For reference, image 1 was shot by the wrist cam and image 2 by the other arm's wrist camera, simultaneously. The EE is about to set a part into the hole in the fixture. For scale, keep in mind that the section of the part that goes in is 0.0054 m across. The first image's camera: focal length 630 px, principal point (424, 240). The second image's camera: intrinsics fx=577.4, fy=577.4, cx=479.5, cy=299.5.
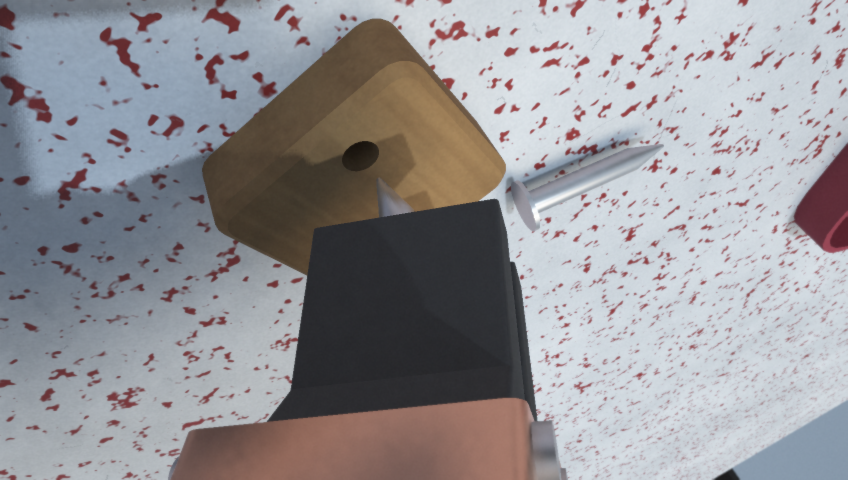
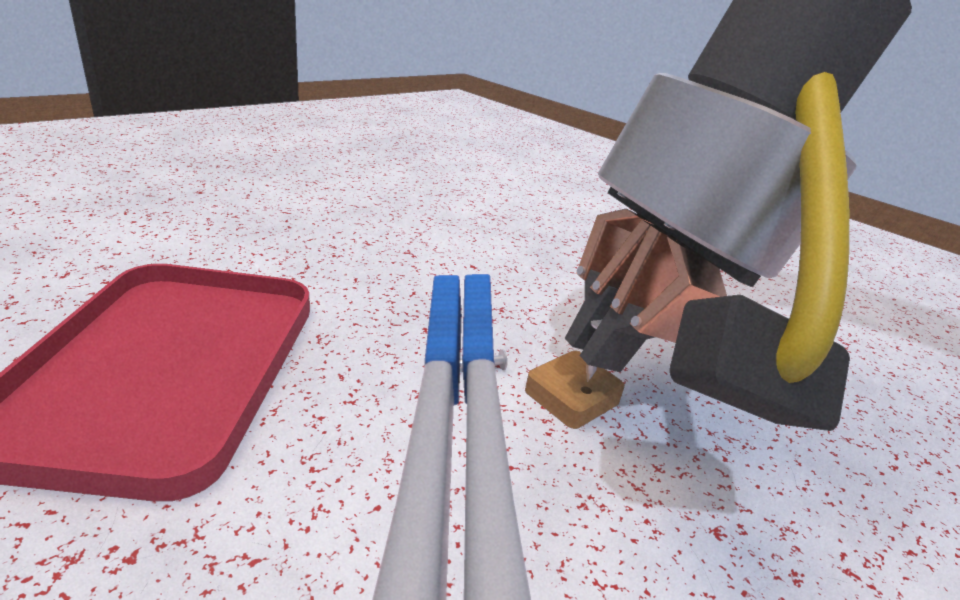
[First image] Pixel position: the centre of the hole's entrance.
(360, 156)
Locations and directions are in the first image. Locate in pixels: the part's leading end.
(378, 179)
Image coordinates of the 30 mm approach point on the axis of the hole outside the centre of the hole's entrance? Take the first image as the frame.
(434, 307)
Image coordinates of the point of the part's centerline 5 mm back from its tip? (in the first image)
(390, 203)
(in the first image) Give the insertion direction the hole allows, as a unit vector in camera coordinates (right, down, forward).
[-0.37, -0.72, 0.58]
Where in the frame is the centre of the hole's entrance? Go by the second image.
(586, 390)
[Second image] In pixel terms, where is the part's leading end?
(587, 381)
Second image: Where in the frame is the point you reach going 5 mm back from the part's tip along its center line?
(589, 373)
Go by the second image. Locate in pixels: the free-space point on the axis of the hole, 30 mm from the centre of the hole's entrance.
(599, 343)
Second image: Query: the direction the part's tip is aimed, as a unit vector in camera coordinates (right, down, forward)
[-0.12, 0.87, 0.47]
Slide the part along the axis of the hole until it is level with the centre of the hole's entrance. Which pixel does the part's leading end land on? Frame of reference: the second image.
(585, 390)
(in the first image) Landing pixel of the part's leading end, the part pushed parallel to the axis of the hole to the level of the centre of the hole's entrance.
(365, 152)
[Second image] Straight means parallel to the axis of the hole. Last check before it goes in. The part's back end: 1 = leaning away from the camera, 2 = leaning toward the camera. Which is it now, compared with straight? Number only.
1
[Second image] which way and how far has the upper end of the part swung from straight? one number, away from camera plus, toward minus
+2°
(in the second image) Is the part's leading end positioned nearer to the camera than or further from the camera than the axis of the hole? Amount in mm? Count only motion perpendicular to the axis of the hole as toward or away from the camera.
0.8 mm nearer
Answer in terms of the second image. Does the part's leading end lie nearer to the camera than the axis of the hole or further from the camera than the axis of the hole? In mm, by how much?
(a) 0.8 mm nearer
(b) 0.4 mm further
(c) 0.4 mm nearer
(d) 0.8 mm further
a
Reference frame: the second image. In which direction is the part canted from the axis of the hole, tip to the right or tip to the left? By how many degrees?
1° right
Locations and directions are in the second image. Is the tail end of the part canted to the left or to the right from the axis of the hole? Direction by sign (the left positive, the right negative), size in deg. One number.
1
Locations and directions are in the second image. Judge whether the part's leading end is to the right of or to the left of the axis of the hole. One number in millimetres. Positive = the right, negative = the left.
-0.5
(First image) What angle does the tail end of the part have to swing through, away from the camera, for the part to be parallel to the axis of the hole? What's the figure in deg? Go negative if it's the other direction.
-2
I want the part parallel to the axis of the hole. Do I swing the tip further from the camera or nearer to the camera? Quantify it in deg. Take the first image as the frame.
2° further
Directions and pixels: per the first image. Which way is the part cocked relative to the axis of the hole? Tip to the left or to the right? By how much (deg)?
1° right
